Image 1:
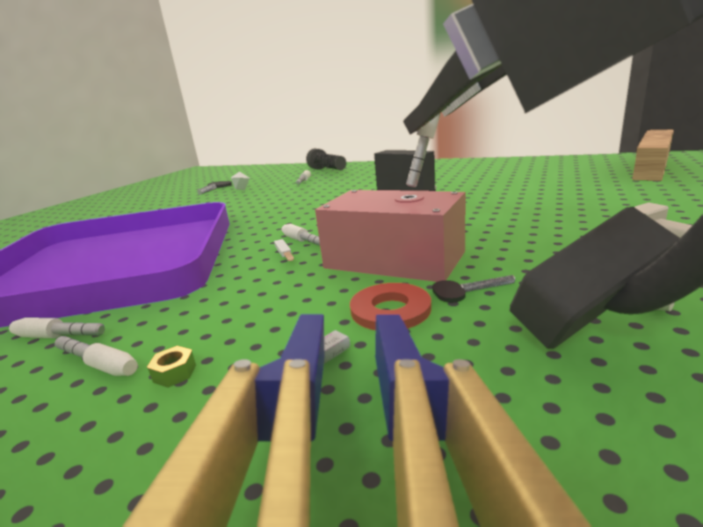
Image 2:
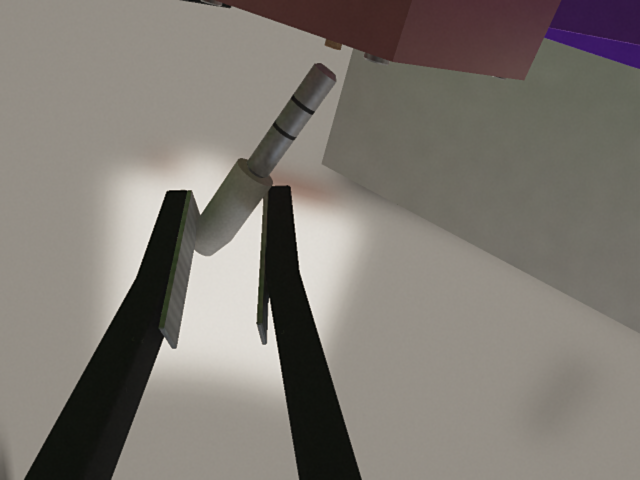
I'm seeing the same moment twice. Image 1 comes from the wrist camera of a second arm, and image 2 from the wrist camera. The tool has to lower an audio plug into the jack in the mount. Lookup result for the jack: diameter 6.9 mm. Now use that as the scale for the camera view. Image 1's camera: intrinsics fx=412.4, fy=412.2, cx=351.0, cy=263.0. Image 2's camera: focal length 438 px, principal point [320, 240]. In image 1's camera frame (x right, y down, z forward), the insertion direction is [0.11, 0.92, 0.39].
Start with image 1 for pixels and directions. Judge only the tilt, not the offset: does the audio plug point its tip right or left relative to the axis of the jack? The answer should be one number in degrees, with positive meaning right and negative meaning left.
-19

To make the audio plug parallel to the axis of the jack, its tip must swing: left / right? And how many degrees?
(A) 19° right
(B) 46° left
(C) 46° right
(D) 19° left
A

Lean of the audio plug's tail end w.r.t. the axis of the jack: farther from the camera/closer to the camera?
Farther

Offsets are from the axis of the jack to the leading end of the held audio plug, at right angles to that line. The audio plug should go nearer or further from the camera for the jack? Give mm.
Further, 1 mm.

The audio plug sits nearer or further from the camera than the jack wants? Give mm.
Nearer, 1 mm.
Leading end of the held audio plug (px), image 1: [411, 186]
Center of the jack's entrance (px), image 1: [409, 196]
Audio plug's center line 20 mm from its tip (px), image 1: [420, 153]
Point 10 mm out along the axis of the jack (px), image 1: [408, 180]
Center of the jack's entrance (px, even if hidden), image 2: [339, 37]
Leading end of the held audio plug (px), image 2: [328, 69]
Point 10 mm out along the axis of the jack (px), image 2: [327, 83]
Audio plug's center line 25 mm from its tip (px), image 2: [266, 156]
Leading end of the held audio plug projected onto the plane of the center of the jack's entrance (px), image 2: [336, 37]
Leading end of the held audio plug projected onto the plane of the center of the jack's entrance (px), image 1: [411, 197]

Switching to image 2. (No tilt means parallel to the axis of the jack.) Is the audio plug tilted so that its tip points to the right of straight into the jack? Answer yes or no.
yes

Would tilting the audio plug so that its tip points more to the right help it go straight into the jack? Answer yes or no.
no

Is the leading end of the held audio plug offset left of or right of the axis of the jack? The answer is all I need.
Left
